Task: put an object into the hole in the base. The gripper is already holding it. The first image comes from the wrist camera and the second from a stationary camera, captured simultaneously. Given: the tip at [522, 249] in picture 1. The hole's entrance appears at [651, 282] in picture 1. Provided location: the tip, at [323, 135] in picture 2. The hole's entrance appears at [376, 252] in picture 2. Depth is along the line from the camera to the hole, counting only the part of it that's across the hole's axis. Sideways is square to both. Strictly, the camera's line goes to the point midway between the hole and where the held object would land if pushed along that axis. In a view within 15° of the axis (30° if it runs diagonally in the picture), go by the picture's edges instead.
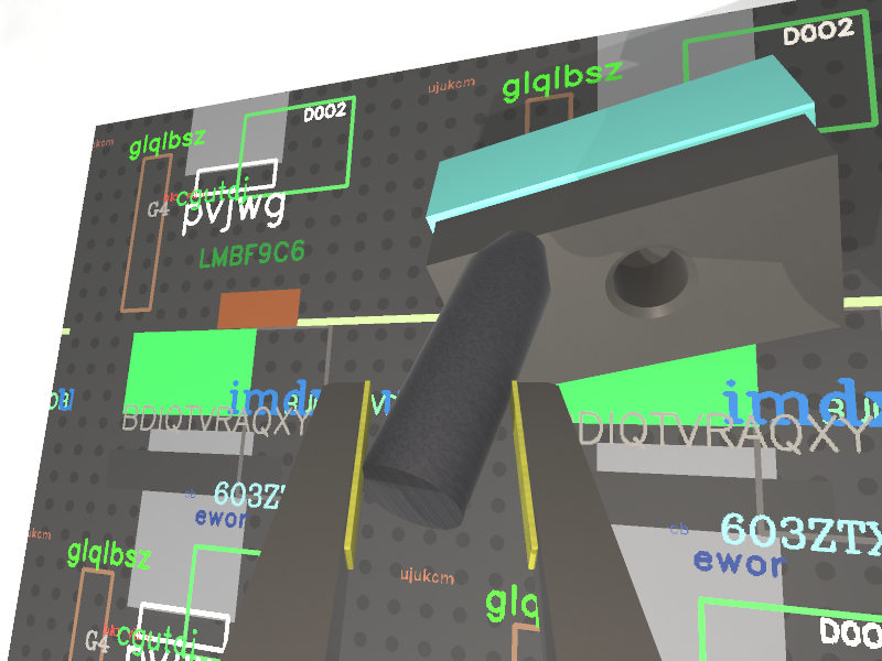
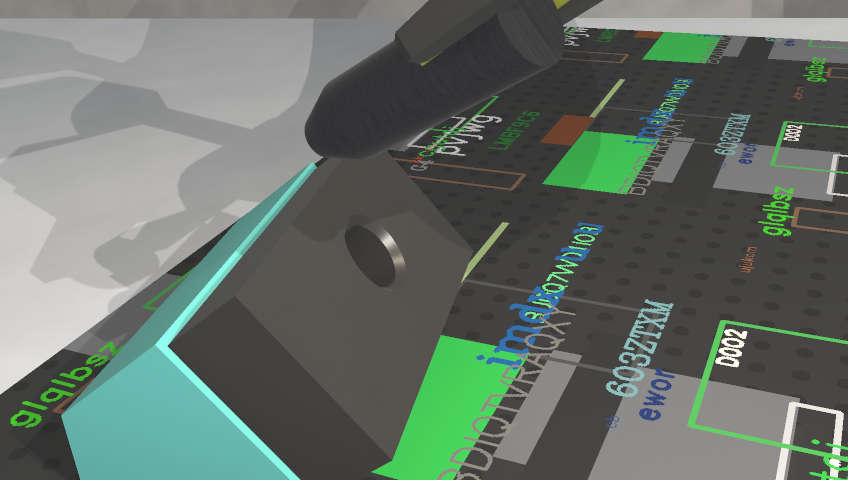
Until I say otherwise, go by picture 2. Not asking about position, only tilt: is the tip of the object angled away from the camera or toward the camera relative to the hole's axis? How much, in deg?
Away, 18 degrees
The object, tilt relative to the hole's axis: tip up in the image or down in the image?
Up
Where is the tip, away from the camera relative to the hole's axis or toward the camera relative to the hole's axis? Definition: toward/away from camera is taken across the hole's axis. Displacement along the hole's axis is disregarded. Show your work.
Picture 2: tip at [323, 135], hole at [376, 252]
Picture 1: tip at [522, 249], hole at [651, 282]
Let g be the gap along the axis, d the offset away from picture 2's camera, and s the offset downward in picture 2
s ≈ -28.2 mm
In picture 2 it looks 5.0 mm out along the axis: 0.86 g + 0.51 d + 0.04 s = 5.0
In picture 1 it looks -22.5 mm across the axis (right is positive): 0.99 d - 0.15 s = -22.5
Solving: g = 23.1 mm, d = -27.0 mm
=> Toward
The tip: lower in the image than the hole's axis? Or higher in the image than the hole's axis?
Higher
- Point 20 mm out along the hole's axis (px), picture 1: [663, 334]
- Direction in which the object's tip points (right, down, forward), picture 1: [0.37, -0.72, 0.58]
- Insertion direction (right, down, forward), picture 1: [0.11, -0.63, 0.77]
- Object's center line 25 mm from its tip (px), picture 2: [401, 91]
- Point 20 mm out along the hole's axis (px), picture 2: [435, 210]
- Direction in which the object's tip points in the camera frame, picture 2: [-0.67, 0.26, 0.70]
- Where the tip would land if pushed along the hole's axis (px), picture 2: [252, 193]
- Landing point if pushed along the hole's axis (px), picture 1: [524, 195]
